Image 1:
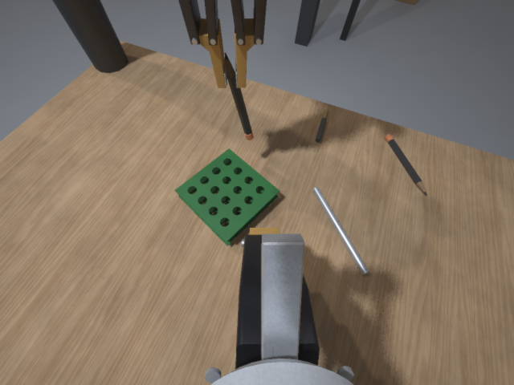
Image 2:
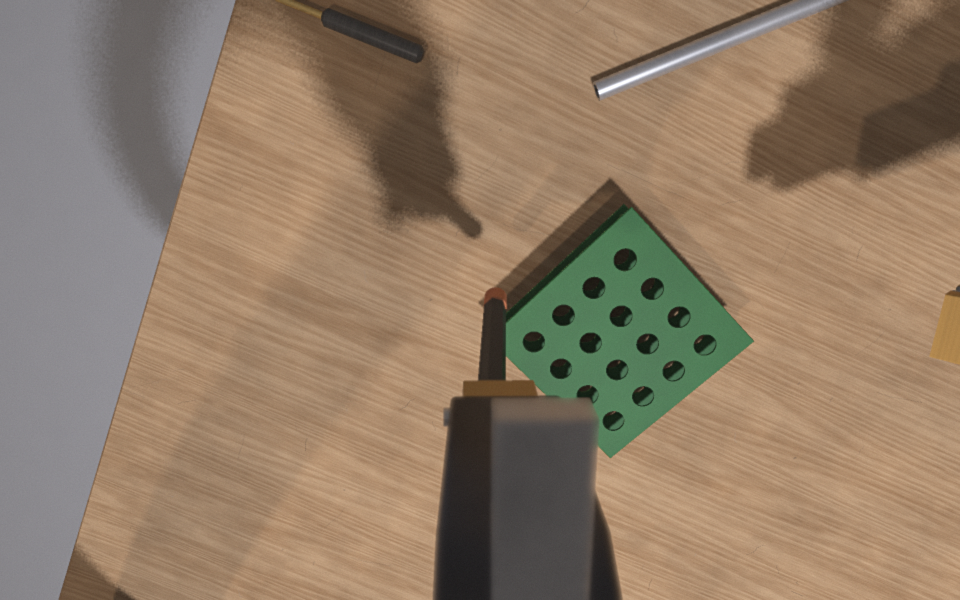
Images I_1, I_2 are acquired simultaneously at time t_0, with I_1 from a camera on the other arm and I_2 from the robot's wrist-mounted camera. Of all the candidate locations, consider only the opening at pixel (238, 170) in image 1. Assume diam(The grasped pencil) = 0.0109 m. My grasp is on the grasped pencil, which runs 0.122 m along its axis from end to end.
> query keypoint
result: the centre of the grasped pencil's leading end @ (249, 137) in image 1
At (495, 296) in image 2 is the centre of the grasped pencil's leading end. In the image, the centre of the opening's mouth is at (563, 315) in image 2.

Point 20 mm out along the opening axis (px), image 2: (567, 326)
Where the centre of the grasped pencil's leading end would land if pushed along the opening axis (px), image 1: (249, 150)

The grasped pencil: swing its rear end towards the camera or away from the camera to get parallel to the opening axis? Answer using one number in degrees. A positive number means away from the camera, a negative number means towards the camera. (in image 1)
-1

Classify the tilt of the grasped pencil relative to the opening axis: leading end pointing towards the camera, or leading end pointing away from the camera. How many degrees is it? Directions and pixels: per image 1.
1° towards
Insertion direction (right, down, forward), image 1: [-0.03, 0.45, 0.89]
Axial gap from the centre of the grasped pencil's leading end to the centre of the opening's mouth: 28.6 mm

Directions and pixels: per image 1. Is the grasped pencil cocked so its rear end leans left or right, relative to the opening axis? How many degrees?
11° left
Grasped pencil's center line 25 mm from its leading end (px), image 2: (494, 320)

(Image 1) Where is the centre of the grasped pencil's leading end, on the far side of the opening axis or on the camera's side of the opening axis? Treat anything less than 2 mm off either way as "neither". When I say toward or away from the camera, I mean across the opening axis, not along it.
Far side

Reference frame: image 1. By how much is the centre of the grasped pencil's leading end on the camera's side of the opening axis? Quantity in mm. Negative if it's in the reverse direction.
-36.5
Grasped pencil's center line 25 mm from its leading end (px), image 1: (246, 125)
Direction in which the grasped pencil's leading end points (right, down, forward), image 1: [0.17, 0.45, 0.88]
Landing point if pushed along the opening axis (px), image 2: (496, 283)

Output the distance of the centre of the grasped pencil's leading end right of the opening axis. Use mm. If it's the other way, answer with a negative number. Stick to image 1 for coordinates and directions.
18.7
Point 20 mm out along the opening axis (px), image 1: (237, 163)

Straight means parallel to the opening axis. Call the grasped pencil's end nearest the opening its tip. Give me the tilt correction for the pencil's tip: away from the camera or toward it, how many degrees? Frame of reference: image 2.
Away from the camera, 11°

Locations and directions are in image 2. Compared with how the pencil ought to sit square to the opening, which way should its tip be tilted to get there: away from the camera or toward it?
Away from the camera

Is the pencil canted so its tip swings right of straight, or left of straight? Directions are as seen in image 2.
Right

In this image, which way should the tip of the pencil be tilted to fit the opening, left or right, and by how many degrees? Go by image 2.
Left, 3 degrees
